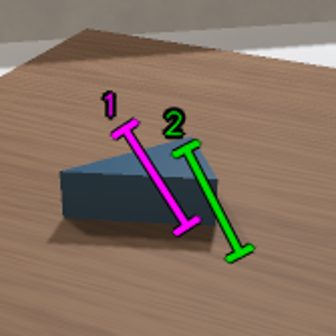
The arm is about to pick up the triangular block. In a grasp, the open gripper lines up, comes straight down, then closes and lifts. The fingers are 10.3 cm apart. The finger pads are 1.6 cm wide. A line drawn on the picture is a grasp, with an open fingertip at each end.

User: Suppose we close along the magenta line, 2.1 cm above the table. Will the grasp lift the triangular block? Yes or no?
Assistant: Yes
